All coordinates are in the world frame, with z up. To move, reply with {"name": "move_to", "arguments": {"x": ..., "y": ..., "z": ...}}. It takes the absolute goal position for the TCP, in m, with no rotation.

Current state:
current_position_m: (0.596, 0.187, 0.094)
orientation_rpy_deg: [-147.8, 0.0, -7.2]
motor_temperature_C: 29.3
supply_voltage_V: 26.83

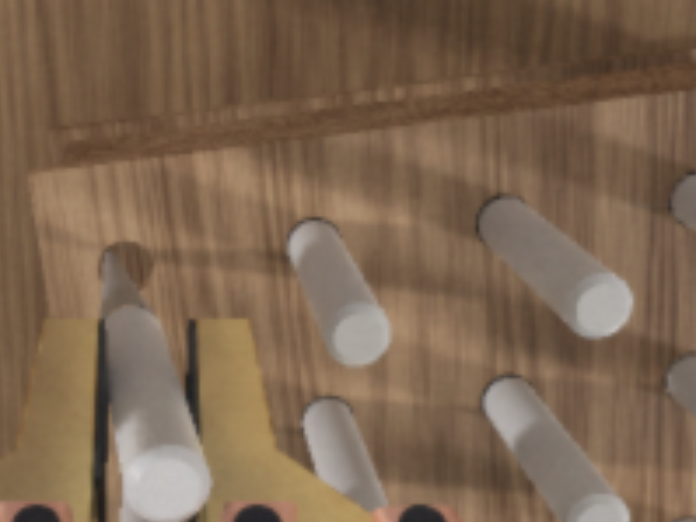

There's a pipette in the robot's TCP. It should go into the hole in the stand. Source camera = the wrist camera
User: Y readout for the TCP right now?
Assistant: 0.187 m
